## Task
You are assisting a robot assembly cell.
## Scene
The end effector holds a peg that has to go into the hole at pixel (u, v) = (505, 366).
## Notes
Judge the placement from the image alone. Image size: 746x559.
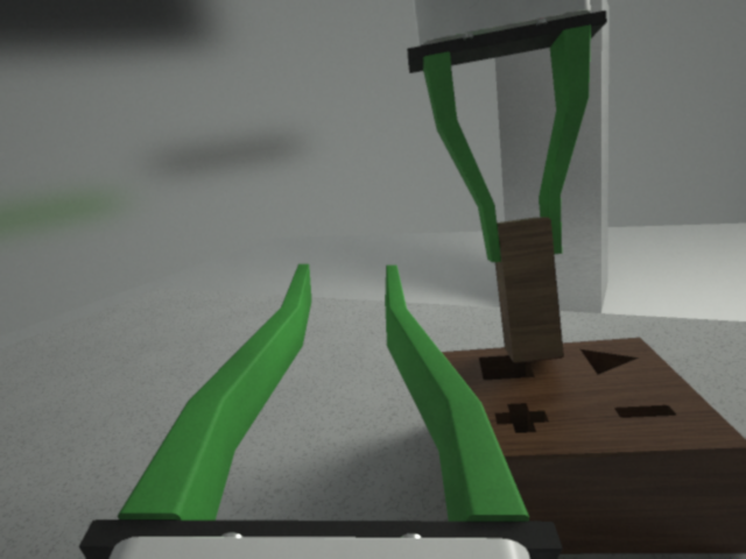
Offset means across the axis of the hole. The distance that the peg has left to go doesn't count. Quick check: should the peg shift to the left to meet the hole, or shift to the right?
It should shift to the left.
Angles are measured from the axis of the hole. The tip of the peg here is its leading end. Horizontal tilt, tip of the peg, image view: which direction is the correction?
Left
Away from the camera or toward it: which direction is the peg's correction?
Toward the camera.
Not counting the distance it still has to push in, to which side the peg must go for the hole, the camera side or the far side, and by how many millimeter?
To the camera side, 7.0 mm.
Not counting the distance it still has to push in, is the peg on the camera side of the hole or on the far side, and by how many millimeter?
On the far side, 7.0 mm.
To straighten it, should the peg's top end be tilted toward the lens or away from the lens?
Toward the lens, 9 degrees.
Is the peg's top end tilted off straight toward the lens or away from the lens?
Away from the lens, 9 degrees.
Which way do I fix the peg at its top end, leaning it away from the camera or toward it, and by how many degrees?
Toward the camera, 9°
